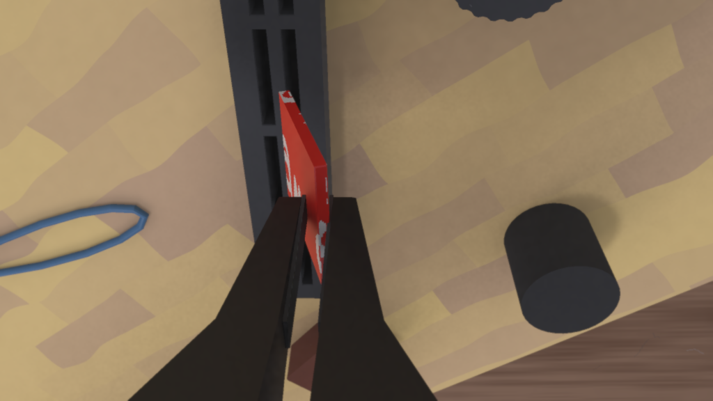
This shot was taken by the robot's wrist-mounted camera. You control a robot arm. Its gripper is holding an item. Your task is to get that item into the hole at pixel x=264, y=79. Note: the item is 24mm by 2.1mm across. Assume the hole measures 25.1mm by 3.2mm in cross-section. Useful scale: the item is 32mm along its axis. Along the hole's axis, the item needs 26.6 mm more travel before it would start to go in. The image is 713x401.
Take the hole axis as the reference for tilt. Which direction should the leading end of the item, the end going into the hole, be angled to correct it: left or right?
right
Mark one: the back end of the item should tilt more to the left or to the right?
left
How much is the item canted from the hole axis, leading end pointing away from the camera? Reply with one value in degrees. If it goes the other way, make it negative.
10
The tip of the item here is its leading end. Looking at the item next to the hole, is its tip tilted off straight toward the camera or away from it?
Its tip is tilted off away from the camera.
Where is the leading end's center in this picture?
[288, 144]
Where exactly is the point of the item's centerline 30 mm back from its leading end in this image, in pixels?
[321, 222]
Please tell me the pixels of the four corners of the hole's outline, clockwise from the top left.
[252, 29], [265, 29], [275, 124], [262, 124]
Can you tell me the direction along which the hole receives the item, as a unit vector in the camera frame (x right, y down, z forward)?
[0.02, -0.60, 0.80]
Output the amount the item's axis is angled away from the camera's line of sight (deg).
28°
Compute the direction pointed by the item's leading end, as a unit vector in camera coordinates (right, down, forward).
[-0.28, -0.52, 0.81]
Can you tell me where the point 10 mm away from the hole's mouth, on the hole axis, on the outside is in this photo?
[258, 98]
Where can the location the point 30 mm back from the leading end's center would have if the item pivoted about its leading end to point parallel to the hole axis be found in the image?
[268, 237]
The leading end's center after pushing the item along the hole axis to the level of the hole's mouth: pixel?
[300, 87]
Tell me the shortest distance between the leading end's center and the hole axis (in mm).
8.9 mm
